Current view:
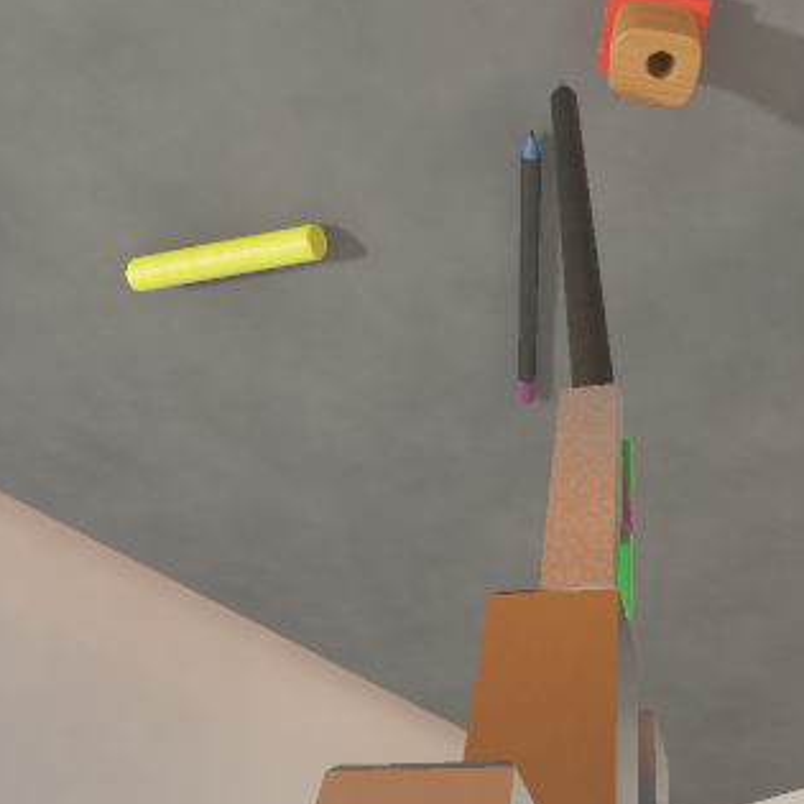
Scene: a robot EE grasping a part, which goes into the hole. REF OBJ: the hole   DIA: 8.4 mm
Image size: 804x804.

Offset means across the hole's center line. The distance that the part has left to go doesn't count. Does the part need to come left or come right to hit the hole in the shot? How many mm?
Right, 28.3 mm
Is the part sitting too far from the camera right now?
Yes
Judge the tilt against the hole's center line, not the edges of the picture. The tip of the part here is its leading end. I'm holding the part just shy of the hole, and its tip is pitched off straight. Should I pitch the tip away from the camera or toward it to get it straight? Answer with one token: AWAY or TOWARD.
AWAY
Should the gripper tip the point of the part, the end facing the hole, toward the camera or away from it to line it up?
Away from it
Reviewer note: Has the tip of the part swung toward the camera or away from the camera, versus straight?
The tip has swung 5° toward the camera.
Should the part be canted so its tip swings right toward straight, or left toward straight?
Right
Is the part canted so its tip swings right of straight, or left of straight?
Left
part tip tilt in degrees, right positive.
-7
